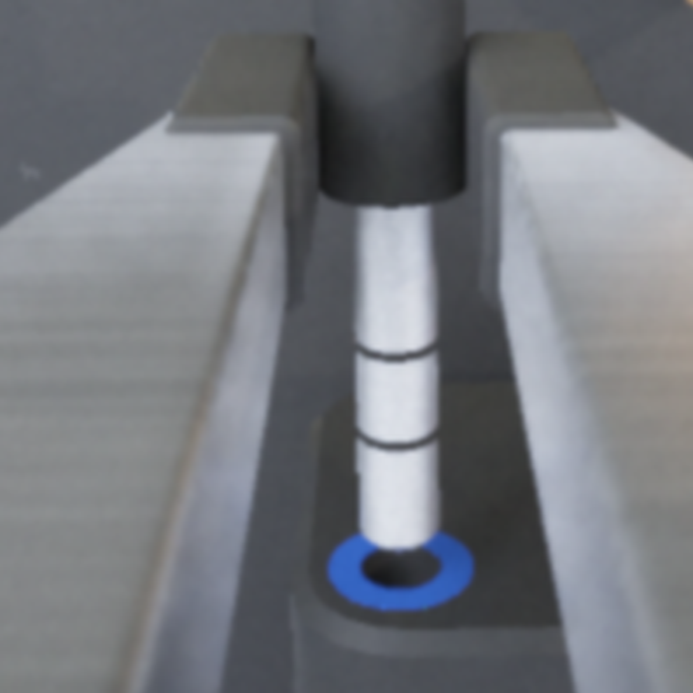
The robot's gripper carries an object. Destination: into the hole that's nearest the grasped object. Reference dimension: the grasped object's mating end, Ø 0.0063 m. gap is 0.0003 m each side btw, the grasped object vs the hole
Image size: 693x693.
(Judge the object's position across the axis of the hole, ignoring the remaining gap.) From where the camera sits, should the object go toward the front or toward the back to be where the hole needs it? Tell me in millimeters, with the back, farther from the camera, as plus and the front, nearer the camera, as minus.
+2.5 mm
